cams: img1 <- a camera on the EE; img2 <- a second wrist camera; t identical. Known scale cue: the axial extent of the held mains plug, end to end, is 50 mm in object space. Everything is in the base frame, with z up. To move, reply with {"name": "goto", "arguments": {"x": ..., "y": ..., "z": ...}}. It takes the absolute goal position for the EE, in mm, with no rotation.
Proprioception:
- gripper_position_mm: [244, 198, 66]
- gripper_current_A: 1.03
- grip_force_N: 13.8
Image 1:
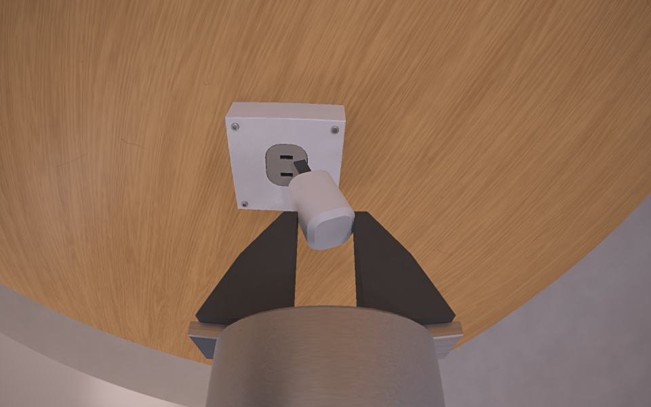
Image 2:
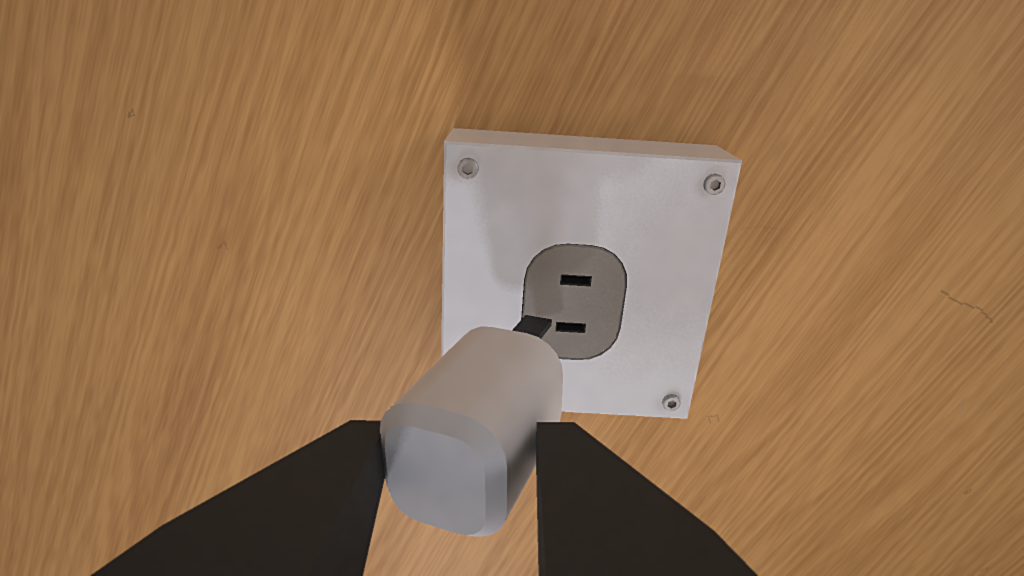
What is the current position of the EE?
[244, 198, 66]

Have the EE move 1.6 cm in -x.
{"name": "goto", "arguments": {"x": 228, "y": 198, "z": 66}}
